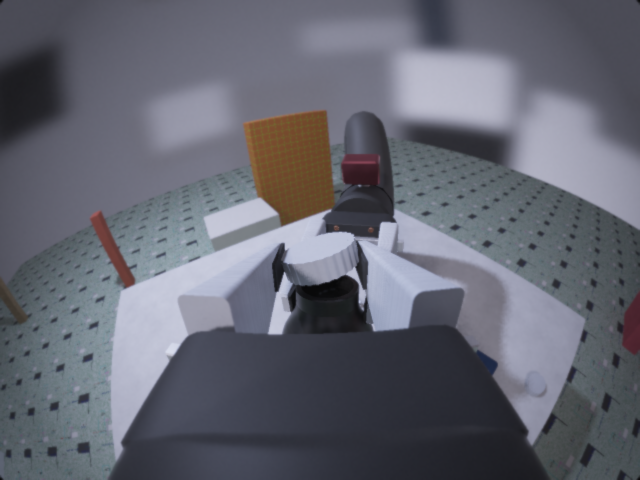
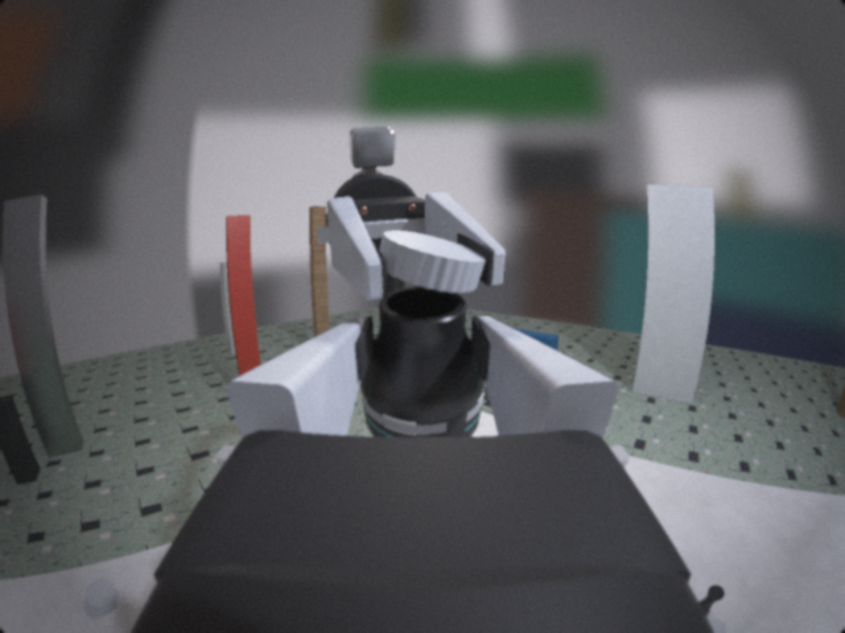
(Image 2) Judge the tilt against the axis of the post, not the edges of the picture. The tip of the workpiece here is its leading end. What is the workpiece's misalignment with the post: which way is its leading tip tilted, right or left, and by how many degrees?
Left, 14 degrees

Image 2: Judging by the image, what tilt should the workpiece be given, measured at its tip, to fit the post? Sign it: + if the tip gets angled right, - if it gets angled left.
14°

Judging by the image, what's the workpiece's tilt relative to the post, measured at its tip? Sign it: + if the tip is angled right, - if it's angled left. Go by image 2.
-14°

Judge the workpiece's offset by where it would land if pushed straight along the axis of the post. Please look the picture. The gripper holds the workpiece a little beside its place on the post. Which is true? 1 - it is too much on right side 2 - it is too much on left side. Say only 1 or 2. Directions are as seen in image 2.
1

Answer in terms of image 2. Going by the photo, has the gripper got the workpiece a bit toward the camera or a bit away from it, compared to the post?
A bit away from the camera, 1.8 mm.

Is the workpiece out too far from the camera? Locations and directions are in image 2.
Yes

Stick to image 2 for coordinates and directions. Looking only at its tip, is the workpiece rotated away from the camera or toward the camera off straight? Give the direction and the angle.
Toward the camera, 4°

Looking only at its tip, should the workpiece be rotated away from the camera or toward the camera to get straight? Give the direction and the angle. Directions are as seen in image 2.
Away from the camera, 4°

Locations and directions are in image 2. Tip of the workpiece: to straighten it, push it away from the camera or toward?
Away
